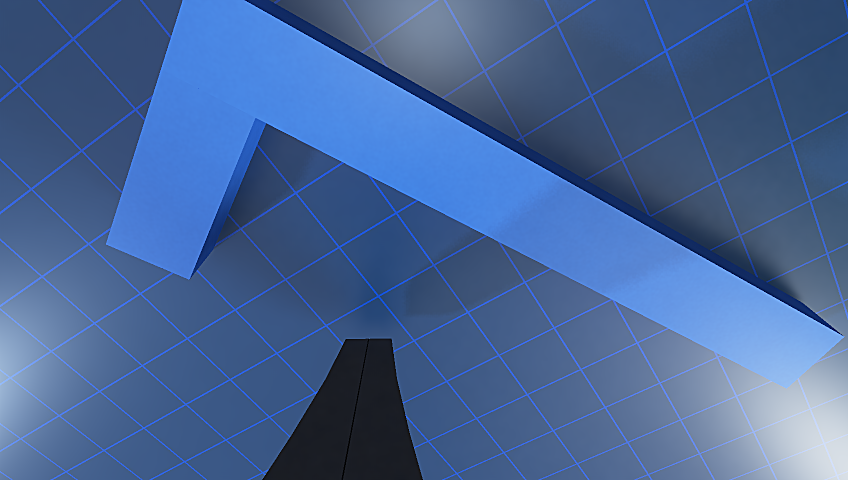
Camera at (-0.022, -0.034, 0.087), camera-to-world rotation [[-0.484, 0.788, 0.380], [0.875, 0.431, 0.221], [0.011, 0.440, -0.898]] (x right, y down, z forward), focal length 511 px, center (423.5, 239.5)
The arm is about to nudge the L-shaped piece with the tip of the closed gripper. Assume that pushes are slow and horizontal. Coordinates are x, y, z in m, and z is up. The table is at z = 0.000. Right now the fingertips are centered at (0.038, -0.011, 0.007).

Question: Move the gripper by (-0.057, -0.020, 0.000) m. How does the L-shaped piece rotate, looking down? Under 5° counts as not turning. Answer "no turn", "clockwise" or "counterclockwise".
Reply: clockwise

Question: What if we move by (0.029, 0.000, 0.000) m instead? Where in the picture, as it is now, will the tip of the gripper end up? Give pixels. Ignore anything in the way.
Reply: (311, 445)

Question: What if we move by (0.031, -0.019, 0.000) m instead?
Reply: (222, 420)

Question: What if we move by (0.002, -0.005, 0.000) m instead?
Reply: (344, 348)
